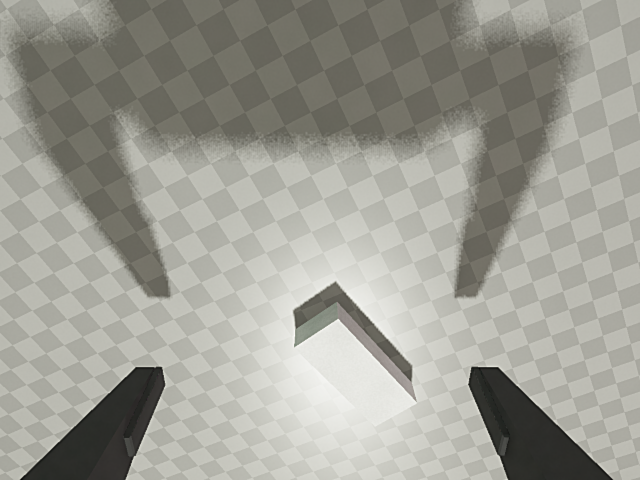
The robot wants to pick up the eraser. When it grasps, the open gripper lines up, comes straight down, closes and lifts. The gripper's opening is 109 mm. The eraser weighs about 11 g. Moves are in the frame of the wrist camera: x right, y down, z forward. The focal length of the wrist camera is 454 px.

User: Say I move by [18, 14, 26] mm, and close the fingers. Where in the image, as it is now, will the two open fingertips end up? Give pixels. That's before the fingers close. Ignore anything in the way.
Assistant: [229, 389] and [491, 388]

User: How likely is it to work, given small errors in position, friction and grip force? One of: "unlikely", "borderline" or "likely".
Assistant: likely

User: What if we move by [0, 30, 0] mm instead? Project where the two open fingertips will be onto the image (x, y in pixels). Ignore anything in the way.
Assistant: [164, 459] and [469, 458]
